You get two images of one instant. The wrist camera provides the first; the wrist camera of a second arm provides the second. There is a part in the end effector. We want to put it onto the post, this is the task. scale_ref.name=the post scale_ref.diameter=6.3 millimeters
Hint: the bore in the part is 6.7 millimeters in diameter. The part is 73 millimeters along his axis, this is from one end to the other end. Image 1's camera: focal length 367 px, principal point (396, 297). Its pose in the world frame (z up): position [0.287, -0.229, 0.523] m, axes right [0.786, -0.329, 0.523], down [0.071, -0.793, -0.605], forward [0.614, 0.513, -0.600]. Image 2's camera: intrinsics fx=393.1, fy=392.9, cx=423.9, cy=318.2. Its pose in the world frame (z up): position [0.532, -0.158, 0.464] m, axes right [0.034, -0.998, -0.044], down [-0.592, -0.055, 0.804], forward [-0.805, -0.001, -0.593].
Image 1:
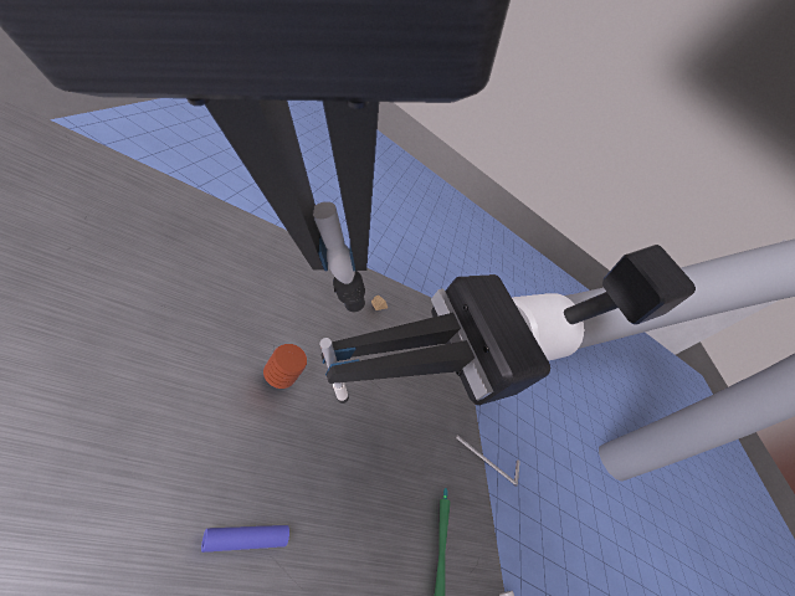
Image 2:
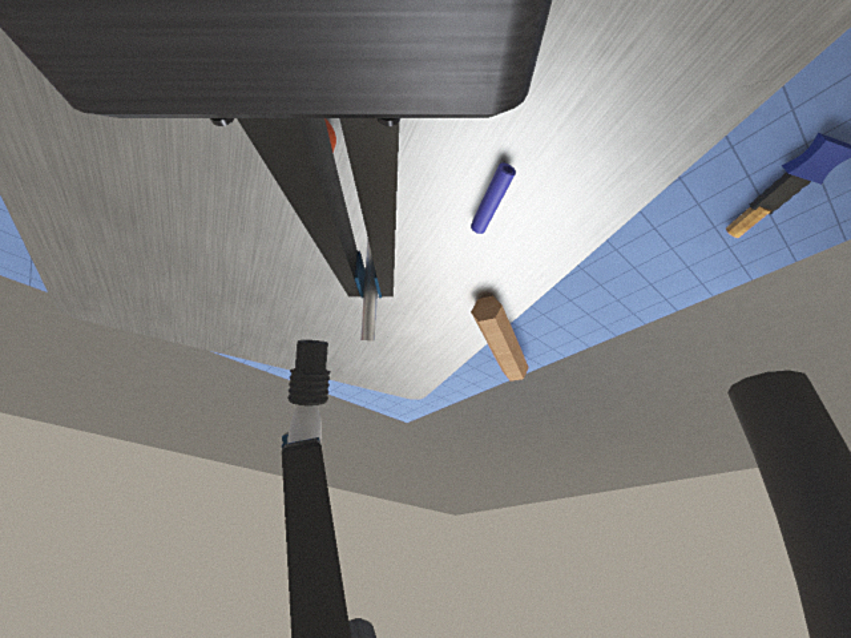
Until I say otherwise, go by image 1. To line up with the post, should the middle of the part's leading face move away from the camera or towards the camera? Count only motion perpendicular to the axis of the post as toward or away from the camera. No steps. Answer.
Towards
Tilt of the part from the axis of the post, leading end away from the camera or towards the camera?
Towards
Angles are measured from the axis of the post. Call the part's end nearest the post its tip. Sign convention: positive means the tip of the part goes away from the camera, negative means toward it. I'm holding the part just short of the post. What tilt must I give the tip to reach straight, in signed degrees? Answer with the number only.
2
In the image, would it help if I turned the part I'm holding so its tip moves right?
No
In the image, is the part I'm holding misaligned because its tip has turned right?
Yes
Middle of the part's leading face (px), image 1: (355, 303)
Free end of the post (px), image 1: (325, 343)
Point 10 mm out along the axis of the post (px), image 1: (322, 334)
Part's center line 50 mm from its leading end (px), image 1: (336, 246)
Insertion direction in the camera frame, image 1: [-0.02, 0.55, 0.84]
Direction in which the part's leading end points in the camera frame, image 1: [0.08, 0.55, 0.83]
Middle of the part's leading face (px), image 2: (312, 341)
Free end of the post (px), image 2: (367, 340)
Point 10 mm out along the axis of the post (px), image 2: (366, 362)
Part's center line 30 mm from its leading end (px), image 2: (306, 416)
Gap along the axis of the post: 1.6 mm
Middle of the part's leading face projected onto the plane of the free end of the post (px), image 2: (313, 337)
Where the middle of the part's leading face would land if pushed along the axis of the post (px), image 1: (355, 305)
